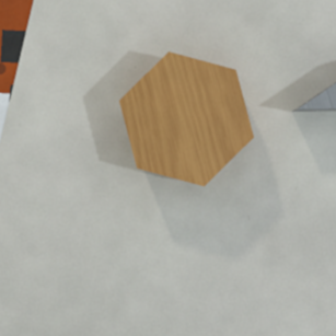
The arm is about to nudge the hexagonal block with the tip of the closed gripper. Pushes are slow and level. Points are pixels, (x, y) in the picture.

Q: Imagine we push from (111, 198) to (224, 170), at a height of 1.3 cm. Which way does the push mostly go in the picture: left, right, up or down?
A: right

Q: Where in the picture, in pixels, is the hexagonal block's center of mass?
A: (187, 120)

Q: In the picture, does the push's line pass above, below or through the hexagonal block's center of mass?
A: Below it

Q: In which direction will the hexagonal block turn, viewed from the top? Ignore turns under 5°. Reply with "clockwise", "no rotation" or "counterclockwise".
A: counterclockwise
